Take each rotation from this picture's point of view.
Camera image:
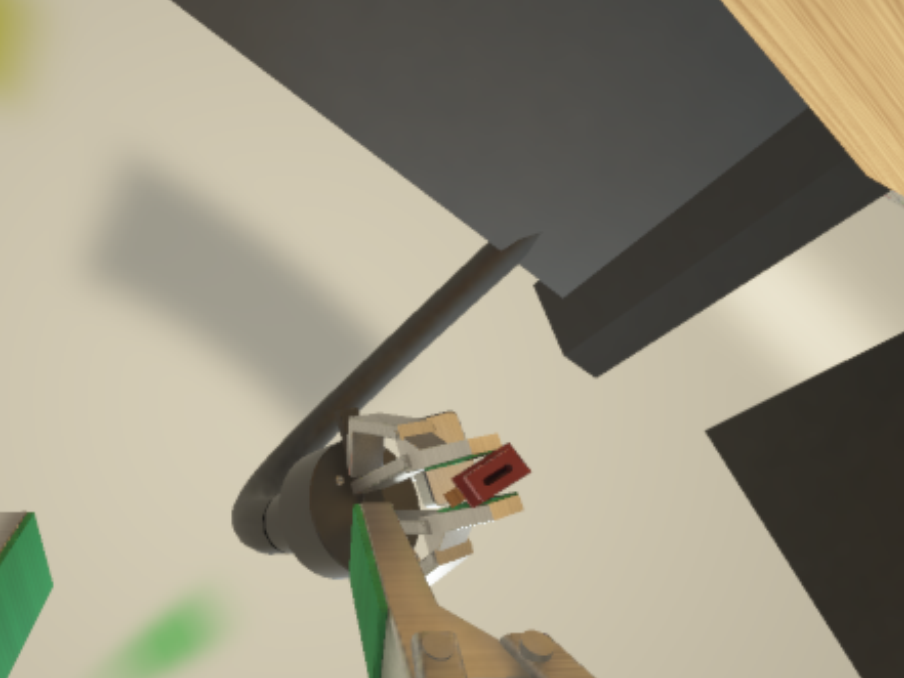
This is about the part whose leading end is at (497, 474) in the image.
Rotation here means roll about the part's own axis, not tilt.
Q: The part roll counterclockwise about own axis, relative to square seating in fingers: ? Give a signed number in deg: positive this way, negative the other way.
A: 18

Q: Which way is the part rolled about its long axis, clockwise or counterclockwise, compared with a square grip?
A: Counterclockwise

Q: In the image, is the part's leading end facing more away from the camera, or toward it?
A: Toward
